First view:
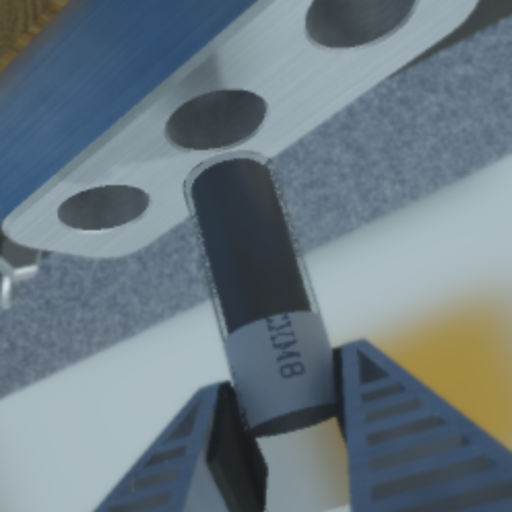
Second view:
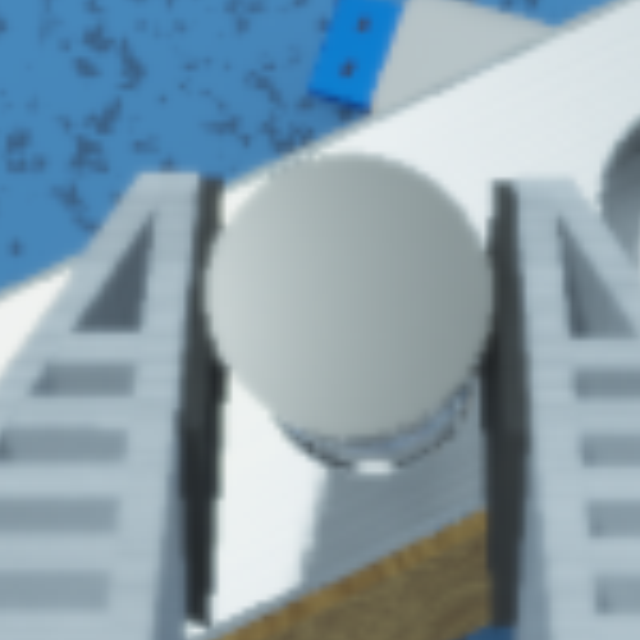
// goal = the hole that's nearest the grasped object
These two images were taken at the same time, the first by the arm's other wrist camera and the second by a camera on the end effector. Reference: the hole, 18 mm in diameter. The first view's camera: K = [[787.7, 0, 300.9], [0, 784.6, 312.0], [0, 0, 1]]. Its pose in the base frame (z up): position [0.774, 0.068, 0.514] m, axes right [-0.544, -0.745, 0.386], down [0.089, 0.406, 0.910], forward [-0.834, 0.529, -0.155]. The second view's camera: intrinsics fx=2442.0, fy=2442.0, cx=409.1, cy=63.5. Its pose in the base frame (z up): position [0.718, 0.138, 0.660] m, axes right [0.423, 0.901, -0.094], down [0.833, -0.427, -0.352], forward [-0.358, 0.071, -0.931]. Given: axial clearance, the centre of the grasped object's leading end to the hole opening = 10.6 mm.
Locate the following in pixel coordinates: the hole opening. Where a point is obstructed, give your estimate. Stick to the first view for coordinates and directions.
(217, 123)
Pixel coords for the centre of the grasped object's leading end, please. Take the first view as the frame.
(228, 174)
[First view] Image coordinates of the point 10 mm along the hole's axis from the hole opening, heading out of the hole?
(231, 171)
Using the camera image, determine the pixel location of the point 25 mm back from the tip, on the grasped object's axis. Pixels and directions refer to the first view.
(265, 307)
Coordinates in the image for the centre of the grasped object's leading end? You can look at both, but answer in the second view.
(372, 363)
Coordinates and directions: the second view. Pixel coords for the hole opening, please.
(368, 365)
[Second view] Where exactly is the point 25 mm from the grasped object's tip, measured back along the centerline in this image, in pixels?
(364, 338)
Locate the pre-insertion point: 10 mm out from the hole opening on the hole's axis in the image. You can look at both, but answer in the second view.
(365, 356)
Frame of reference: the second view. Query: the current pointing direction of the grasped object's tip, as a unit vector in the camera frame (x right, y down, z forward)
[0.01, 0.19, 0.98]
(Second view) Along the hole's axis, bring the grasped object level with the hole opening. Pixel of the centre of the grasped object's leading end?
(375, 371)
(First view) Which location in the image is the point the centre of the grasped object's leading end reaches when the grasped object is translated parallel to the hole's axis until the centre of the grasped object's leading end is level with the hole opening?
(213, 123)
